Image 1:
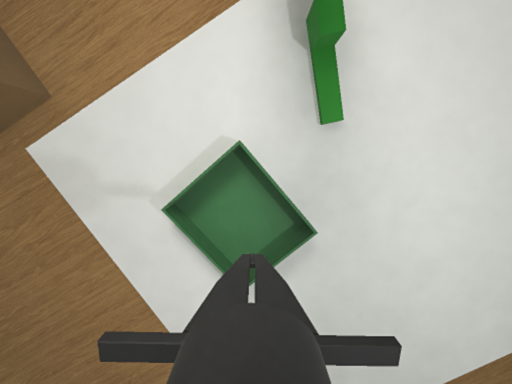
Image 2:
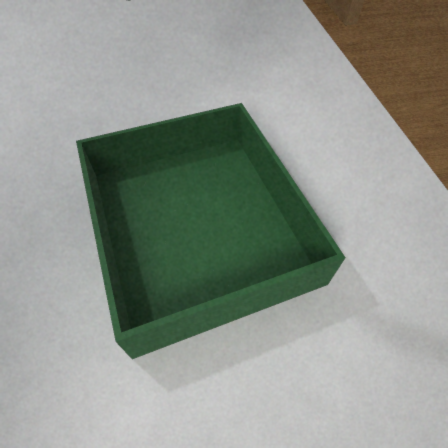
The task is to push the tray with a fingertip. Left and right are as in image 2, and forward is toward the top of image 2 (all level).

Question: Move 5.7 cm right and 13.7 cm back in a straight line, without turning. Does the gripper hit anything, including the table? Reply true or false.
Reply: false
